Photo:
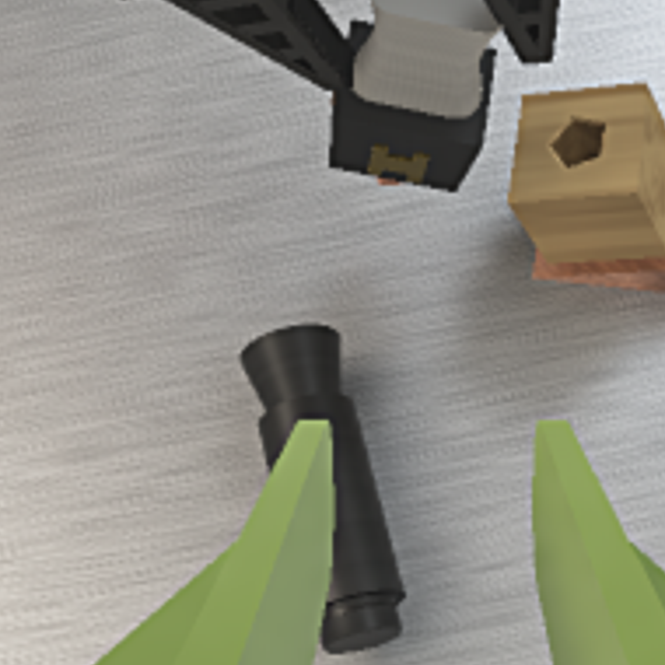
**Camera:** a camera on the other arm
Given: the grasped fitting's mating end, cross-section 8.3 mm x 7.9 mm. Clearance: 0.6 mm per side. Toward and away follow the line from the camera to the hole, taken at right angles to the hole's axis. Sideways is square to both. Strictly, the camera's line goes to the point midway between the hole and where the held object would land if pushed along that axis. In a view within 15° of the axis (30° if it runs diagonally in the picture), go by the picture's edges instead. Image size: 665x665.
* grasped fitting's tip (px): (391, 168)
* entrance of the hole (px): (577, 141)
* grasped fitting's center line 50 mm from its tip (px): (438, 4)
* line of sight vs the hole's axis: 38°
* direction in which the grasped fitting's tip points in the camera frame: [-0.16, 0.42, 0.89]
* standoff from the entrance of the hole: 2.0 mm
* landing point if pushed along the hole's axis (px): (396, 174)
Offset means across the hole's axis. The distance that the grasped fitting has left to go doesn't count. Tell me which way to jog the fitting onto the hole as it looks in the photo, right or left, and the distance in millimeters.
Right, 29.1 millimeters
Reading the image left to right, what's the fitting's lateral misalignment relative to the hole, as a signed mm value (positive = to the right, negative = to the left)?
-29.1 mm
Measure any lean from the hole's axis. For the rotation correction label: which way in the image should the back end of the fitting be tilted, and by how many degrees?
Left, 25°
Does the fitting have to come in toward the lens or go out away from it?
in
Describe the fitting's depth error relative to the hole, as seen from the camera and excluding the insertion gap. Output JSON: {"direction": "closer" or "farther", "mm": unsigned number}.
{"direction": "farther", "mm": 16.6}
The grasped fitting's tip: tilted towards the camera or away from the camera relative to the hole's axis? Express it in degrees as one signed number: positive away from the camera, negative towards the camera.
+21
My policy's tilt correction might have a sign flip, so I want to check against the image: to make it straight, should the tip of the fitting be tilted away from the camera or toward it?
The tip should be tilted toward the camera.
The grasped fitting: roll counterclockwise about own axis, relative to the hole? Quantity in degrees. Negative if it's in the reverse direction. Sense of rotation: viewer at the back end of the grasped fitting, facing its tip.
+1
